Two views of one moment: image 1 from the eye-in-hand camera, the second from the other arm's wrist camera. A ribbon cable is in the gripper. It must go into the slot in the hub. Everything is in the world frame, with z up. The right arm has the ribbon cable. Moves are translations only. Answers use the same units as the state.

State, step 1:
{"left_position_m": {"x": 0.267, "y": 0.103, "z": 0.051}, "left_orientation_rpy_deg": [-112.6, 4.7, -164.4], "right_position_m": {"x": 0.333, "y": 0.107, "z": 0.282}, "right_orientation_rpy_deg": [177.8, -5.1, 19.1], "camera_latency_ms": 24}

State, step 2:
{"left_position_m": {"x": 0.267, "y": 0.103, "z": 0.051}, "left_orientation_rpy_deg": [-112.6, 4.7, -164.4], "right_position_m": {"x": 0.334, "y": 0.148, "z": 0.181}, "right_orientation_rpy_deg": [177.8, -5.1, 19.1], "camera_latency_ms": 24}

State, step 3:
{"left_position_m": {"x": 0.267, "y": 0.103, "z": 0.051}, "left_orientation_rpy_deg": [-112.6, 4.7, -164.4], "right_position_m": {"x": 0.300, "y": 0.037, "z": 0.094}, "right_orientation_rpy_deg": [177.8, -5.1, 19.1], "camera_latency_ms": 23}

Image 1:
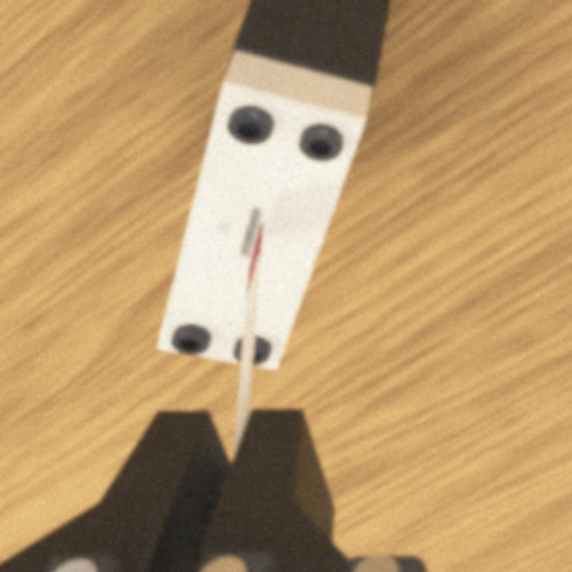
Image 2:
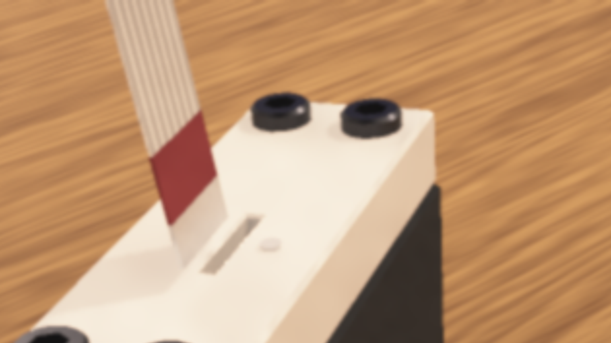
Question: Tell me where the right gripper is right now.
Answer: {"x": 0.300, "y": 0.037, "z": 0.094}

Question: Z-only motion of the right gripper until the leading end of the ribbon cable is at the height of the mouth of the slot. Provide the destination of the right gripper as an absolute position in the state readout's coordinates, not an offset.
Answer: {"x": 0.300, "y": 0.037, "z": 0.092}
